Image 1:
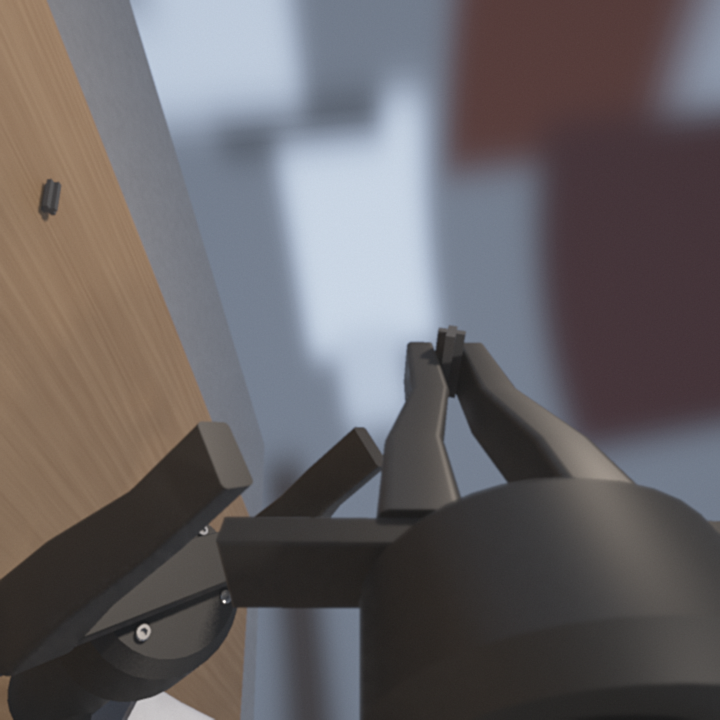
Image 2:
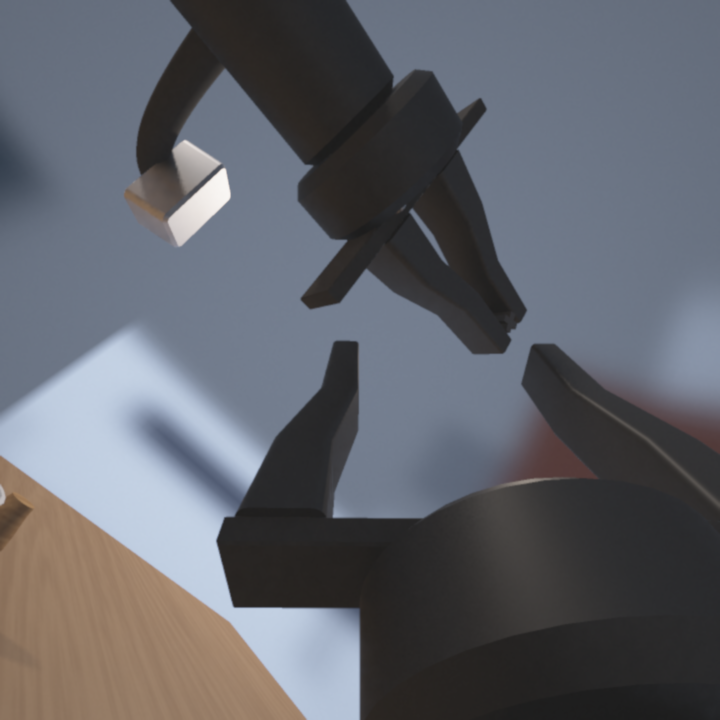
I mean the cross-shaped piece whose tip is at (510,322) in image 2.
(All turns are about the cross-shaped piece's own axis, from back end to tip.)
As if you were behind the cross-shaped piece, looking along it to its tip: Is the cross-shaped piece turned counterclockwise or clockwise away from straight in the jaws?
clockwise

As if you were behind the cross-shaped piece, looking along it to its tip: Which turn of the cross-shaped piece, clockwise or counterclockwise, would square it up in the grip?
counterclockwise

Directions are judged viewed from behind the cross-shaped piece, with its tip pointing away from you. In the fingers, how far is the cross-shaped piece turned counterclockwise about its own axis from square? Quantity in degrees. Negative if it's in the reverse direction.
-17.5

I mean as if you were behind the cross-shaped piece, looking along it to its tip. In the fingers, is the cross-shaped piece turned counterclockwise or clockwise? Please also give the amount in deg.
17.5° clockwise

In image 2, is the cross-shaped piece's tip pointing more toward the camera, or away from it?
toward
